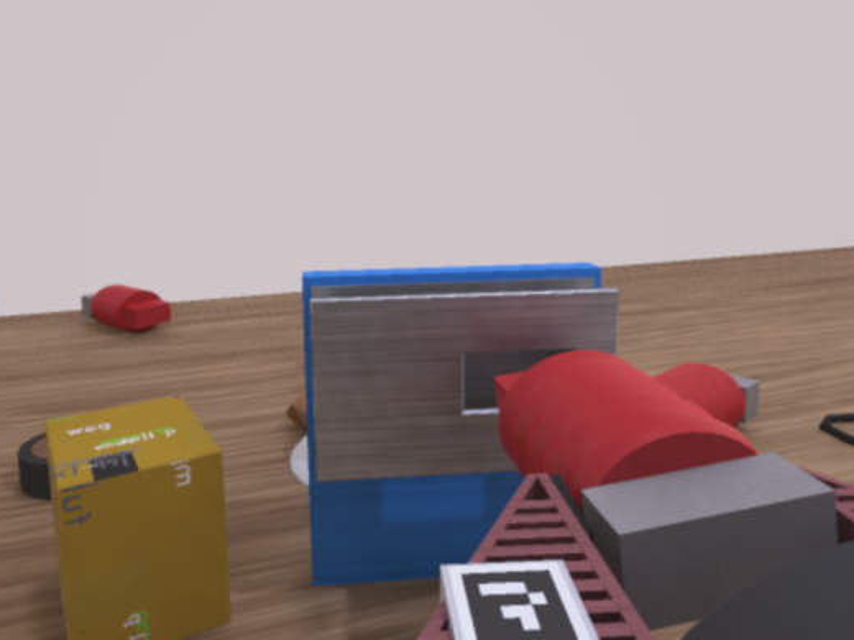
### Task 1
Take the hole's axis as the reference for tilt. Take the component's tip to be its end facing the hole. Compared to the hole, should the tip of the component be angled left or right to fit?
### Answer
Right.
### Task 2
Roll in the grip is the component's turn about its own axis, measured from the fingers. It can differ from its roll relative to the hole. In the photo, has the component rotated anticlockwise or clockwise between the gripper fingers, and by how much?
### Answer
It has rotated 7° anticlockwise between the fingers.
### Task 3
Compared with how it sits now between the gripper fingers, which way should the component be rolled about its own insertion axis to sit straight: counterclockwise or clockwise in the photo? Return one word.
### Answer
clockwise
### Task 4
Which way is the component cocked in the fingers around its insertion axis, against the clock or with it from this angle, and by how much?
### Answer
Against the clock, 7°
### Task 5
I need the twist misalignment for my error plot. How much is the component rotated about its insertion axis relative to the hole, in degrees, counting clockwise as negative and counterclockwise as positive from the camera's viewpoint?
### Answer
7°
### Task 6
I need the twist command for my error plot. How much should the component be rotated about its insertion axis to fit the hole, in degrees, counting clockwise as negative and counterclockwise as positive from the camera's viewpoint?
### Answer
-7°
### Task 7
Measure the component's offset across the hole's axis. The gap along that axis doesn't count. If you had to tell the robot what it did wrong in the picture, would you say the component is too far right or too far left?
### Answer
I'd say it's too far right.
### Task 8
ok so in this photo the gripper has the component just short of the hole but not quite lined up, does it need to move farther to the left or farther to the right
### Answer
farther to the left
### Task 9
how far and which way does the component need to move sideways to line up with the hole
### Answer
5 mm left
